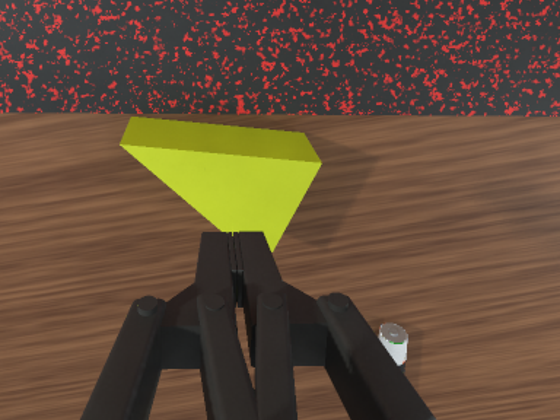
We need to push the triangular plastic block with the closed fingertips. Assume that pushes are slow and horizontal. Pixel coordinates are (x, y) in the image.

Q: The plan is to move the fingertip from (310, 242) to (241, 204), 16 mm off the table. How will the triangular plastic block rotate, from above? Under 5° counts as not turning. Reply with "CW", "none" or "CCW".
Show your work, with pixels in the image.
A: In the image, it goes mostly left.
The center of mass is at (233, 174). Projected to the push's height, it's at (232, 170).
The push's line passes below the center of mass.
Pushing left, below the center of mass, turns it clockwise.
Answer: CW
